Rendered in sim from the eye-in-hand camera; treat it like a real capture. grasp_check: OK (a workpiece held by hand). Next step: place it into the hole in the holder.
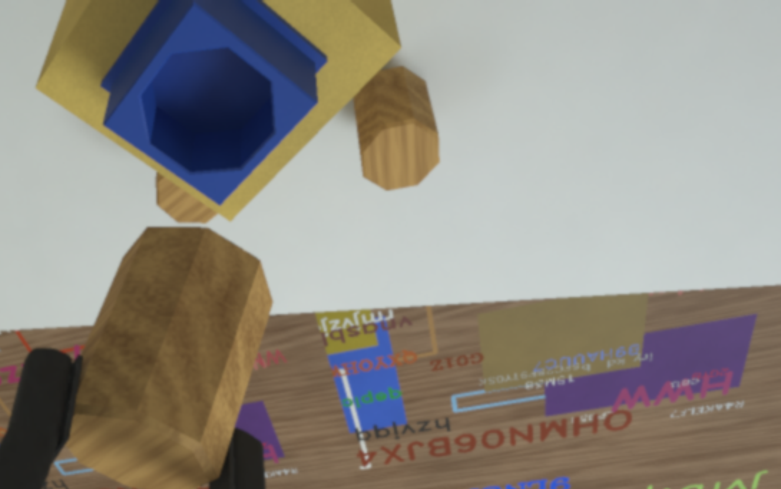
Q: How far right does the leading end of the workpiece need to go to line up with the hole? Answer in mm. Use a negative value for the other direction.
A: -1.0
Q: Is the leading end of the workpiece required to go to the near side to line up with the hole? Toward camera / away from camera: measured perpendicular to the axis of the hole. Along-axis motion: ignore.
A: yes
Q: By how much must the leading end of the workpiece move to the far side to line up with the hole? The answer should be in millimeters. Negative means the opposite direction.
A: -6.6
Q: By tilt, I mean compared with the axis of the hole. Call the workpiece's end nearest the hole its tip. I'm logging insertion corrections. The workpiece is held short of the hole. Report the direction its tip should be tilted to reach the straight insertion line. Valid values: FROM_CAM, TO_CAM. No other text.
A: FROM_CAM
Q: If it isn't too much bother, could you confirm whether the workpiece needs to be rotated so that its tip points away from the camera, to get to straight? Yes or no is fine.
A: Yes
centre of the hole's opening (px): [207, 114]
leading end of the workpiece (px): [199, 274]
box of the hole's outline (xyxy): [142, 49, 273, 172]
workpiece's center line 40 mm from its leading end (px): [132, 456]
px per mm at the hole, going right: 4.6
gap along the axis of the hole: 45.5 mm
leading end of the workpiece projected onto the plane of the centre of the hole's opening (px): [210, 142]
